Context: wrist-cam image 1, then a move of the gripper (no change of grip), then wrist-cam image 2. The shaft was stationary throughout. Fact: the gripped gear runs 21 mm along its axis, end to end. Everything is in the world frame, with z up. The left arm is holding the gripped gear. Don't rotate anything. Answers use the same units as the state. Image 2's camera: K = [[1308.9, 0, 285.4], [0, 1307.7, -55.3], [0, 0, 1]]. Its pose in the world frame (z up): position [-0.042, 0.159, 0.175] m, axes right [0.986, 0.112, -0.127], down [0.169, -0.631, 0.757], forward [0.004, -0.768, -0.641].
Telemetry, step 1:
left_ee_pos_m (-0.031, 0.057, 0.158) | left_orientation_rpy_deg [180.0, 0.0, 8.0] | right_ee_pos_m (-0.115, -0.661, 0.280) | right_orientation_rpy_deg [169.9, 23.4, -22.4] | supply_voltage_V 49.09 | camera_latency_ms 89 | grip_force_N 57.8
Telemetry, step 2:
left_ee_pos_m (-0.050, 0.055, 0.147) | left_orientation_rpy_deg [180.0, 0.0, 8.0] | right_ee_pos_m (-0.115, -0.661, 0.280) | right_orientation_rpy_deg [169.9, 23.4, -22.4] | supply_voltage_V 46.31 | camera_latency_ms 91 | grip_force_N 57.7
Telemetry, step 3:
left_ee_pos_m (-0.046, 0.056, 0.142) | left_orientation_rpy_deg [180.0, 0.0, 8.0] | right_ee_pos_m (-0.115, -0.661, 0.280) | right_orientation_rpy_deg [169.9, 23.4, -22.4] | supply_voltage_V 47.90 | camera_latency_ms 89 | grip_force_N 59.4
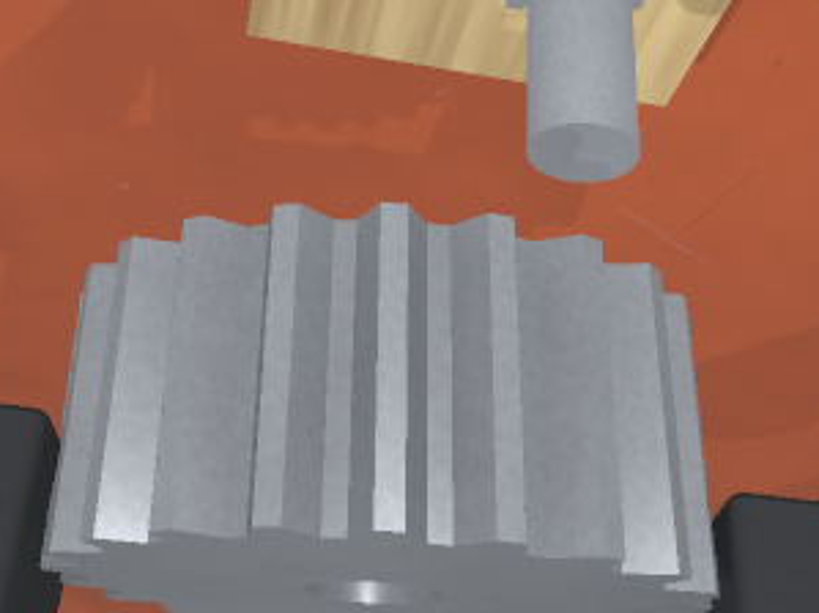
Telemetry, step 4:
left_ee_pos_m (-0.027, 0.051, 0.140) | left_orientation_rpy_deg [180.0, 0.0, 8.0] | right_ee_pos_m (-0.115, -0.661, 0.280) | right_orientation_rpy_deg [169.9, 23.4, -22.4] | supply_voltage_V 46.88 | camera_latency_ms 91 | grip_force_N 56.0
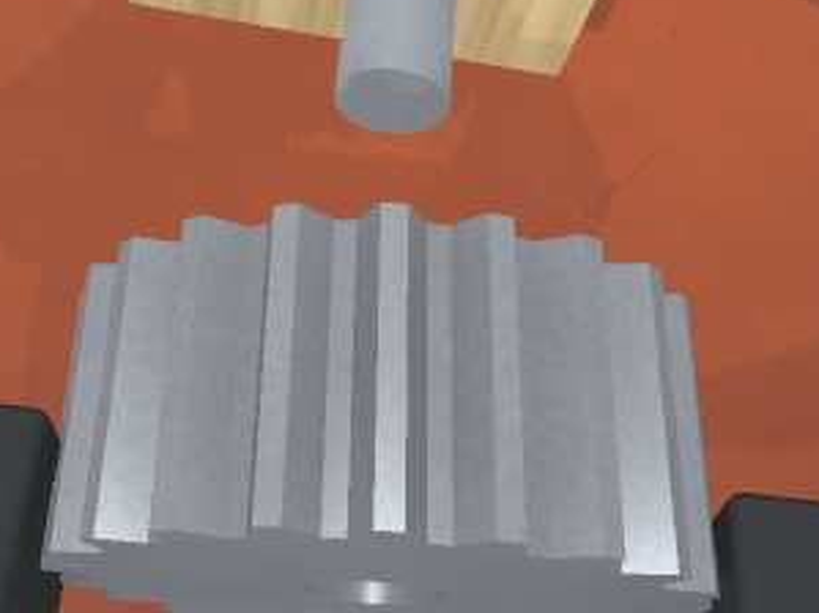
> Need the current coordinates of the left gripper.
(-0.027, 0.051, 0.140)
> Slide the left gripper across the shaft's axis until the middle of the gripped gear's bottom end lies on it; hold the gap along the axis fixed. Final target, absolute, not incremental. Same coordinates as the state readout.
(-0.028, 0.055, 0.140)
